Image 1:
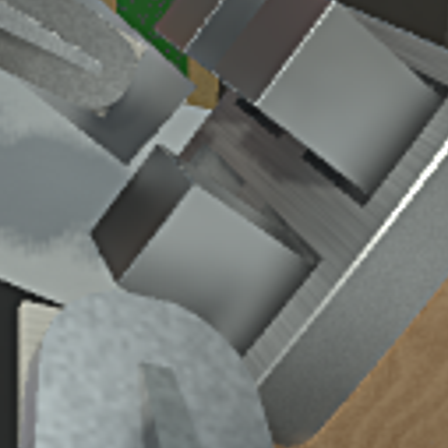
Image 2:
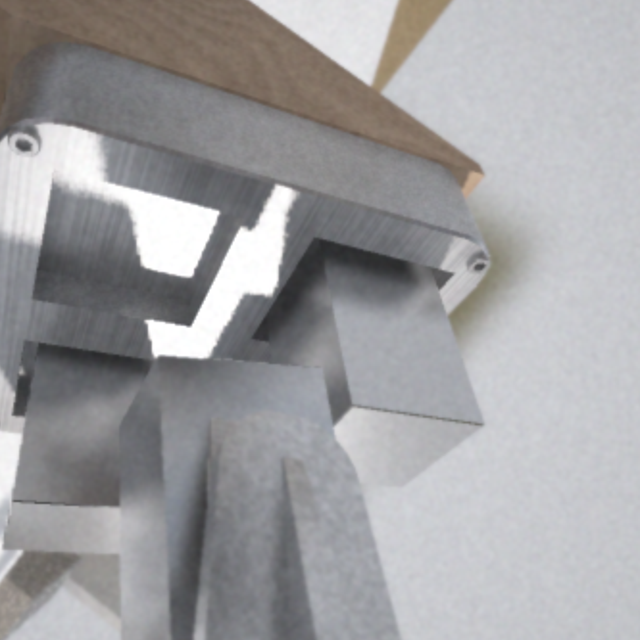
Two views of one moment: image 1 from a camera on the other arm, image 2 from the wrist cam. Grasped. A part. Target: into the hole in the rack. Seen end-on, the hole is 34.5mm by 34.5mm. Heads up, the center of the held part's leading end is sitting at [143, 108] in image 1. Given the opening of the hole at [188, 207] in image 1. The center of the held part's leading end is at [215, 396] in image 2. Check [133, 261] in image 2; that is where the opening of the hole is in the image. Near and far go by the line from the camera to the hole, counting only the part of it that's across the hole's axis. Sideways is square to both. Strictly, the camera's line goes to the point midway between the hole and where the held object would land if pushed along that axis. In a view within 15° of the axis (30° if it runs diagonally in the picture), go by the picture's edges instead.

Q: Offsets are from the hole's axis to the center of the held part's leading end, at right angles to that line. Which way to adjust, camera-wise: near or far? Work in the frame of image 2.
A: Near.
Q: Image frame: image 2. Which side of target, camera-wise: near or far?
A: Far.
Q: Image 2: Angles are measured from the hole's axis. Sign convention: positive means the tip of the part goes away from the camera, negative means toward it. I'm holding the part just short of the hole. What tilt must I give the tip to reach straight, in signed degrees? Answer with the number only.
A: 8
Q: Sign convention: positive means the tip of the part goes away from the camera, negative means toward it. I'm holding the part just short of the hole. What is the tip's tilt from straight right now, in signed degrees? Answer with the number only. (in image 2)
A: -8
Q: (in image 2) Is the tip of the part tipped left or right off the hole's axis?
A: Left
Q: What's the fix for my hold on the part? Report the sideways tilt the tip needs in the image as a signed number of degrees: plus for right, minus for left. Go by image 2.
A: 3°
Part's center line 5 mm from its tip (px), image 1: [131, 98]
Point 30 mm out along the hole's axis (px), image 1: [109, 154]
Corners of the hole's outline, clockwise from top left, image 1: [204, 141], [246, 181], [169, 279], [137, 230]
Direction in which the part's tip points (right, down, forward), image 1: [0.69, 0.51, 0.52]
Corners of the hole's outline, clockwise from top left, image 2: [53, 169], [245, 219], [191, 328], [31, 299]
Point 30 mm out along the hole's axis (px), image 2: [125, 388]
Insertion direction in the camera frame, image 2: [-0.09, -0.79, 0.60]
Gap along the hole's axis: 30 mm
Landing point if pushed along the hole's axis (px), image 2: [210, 275]
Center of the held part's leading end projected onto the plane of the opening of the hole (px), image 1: [220, 163]
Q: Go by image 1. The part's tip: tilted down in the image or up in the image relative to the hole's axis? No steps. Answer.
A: Down
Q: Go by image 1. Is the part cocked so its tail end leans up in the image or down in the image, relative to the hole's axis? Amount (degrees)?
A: Up, 4 degrees
